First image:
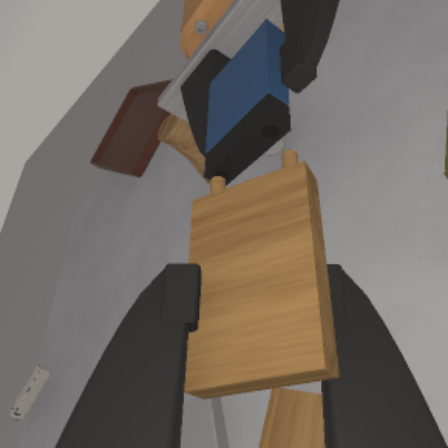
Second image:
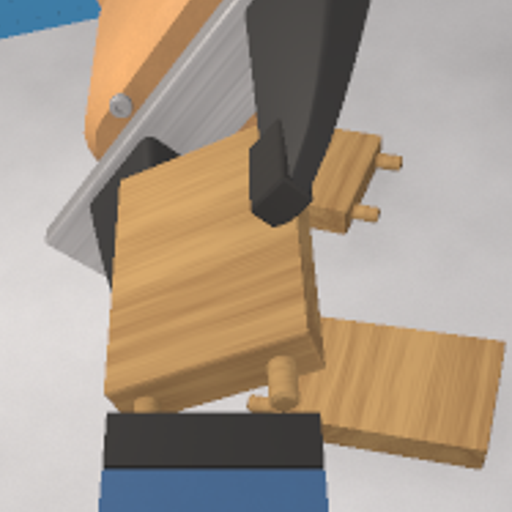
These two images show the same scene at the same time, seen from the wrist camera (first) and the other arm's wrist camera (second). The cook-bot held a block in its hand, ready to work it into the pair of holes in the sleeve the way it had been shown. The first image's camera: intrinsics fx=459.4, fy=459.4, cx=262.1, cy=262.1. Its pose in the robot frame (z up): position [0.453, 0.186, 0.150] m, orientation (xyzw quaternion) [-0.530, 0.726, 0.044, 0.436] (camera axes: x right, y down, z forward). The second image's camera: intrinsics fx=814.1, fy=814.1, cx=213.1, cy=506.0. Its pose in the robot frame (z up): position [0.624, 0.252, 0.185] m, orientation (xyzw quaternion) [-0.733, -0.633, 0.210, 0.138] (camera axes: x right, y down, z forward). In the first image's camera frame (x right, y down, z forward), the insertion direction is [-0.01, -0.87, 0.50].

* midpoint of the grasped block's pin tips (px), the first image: (252, 167)
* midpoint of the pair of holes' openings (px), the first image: (244, 155)
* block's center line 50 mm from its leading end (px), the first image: (256, 331)
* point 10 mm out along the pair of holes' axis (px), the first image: (244, 182)
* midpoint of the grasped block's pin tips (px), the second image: (213, 424)
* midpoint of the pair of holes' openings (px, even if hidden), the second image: (213, 428)
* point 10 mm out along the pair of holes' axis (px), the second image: (213, 376)
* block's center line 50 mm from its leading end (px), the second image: (210, 209)
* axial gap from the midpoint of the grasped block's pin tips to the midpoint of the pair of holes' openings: 3 mm
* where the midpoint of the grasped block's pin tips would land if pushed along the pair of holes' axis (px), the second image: (213, 439)
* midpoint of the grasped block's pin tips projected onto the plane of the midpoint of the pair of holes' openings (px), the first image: (252, 159)
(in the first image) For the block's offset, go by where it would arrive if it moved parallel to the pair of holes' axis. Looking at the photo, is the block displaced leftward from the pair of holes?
No
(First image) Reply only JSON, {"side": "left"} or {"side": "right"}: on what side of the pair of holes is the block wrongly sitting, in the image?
{"side": "right"}
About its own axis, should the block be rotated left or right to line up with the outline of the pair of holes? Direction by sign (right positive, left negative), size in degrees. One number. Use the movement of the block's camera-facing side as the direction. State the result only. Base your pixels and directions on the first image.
-23.9
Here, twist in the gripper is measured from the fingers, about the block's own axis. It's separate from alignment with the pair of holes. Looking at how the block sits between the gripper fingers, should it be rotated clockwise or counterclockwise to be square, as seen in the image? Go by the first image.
Clockwise
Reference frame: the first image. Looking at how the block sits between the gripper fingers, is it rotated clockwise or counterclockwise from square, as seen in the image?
Counterclockwise
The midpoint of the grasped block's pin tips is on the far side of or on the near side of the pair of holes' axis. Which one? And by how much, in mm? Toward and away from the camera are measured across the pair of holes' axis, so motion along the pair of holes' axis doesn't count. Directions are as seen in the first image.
far side, 2 mm
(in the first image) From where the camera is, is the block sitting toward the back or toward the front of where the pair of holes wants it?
back
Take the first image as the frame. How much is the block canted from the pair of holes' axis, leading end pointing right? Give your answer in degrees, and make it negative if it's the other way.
-1.0
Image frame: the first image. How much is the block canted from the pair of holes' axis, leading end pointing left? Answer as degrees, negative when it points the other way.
+1.0
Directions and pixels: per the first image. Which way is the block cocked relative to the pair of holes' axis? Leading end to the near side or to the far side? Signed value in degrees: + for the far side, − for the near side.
0.0
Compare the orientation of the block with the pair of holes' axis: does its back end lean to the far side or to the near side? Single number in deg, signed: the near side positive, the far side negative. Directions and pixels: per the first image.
0.0
